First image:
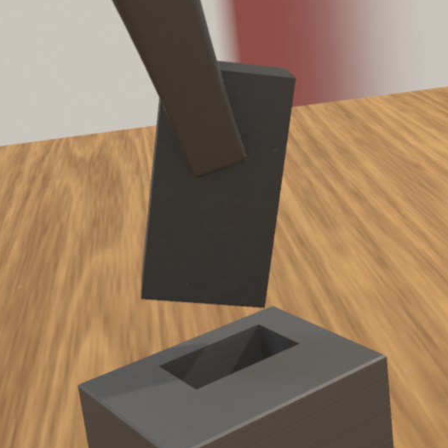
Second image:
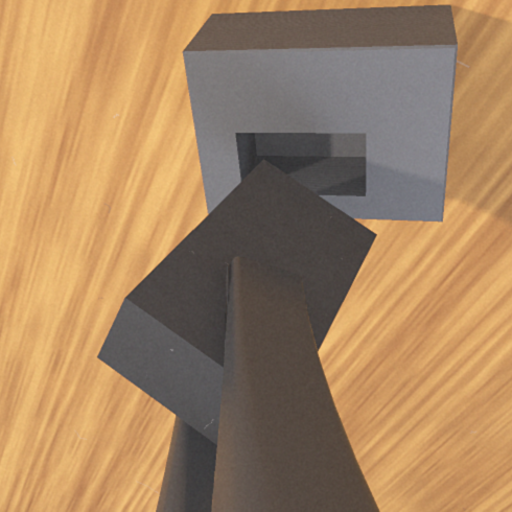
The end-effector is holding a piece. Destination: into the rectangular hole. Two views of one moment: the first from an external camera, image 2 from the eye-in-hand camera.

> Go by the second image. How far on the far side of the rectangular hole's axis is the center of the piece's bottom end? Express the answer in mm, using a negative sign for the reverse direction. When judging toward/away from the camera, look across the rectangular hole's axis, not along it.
5.6

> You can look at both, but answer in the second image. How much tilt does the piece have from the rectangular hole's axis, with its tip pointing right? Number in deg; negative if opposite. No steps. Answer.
13

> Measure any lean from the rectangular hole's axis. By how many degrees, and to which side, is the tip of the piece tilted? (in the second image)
13° to the right

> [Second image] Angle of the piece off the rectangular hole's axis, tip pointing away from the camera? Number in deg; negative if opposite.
4

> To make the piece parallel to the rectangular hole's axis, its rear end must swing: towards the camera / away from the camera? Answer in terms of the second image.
Away

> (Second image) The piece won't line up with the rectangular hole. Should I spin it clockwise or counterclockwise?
Spin it 30° counterclockwise.

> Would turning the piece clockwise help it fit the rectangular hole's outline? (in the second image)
No.

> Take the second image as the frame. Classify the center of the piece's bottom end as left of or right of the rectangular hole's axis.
Right

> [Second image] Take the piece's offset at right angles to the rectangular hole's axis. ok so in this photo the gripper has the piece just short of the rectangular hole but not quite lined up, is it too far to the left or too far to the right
too far to the right
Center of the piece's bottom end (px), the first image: x=201, y=291
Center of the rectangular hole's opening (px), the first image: x=229, y=354
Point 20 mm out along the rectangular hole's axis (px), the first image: x=222, y=293
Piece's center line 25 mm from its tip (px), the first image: x=210, y=212
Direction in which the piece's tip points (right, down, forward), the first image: [-0.12, 0.96, 0.24]
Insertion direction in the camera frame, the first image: [0.11, 0.96, 0.26]
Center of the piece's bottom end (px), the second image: x=303, y=221
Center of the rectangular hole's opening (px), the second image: x=301, y=164
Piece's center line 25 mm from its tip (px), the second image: x=270, y=267
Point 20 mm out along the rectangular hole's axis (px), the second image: x=291, y=201
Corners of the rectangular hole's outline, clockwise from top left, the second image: x=235, y=132, x=366, y=133, x=365, y=196, x=242, y=193
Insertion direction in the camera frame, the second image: [0.21, -0.56, 0.80]
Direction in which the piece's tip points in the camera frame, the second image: [0.40, -0.44, 0.80]
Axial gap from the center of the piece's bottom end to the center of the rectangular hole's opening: 20.1 mm
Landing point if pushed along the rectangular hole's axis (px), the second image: x=312, y=183
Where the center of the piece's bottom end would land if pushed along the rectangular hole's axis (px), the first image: x=209, y=351

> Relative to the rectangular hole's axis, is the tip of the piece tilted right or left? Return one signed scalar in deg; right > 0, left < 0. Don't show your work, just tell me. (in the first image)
-13

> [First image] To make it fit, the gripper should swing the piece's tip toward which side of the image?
Right

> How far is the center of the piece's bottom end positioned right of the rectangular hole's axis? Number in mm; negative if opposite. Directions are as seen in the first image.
-5.9

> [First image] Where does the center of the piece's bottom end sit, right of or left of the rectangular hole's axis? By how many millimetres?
5.9 mm left
